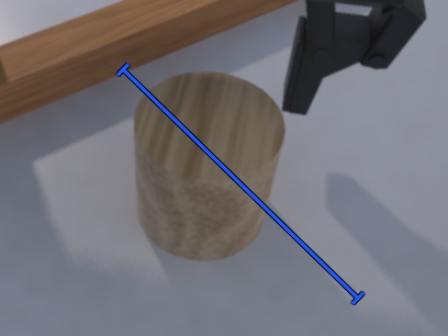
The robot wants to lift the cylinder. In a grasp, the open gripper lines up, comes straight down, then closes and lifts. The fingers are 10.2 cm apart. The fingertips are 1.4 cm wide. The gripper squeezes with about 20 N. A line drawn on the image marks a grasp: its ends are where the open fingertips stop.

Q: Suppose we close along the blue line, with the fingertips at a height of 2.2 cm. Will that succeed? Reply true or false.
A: true
